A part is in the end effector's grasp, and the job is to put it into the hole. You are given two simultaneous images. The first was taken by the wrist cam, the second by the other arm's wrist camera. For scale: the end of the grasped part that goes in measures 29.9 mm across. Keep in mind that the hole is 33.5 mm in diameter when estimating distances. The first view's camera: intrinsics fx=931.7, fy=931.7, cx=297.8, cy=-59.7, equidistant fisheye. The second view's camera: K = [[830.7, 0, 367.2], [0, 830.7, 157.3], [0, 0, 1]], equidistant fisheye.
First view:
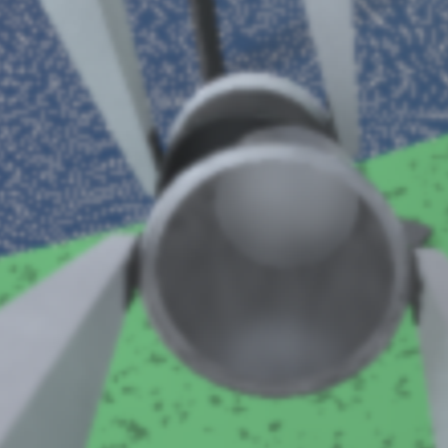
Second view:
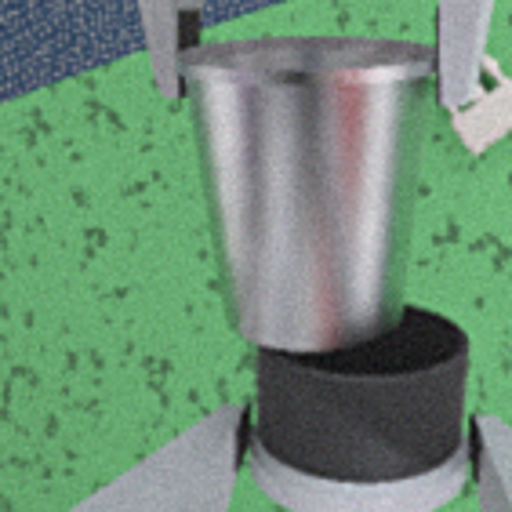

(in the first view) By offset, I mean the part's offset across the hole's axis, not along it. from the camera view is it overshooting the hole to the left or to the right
to the right
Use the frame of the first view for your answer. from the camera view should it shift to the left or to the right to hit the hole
to the left
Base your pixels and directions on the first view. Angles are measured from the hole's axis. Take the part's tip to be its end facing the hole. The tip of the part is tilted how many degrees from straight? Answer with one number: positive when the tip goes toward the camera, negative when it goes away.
-5°
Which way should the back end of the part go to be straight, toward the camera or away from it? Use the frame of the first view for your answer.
Away from the camera, by 5°.
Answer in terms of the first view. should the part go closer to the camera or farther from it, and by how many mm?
farther from the camera, 2 mm
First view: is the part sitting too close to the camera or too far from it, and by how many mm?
too close to the camera, 2 mm
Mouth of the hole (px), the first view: (243, 195)
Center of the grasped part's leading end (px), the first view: (286, 200)
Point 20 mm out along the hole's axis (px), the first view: (232, 234)
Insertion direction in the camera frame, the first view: [0.05, -0.09, 1.00]
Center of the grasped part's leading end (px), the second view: (313, 309)
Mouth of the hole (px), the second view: (363, 334)
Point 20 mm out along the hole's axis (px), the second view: (367, 218)
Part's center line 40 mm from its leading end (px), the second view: (308, 72)
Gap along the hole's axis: 3 mm
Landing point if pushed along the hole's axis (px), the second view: (312, 327)
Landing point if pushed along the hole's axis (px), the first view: (287, 194)
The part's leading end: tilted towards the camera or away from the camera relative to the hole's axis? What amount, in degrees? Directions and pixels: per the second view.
Away, 4°
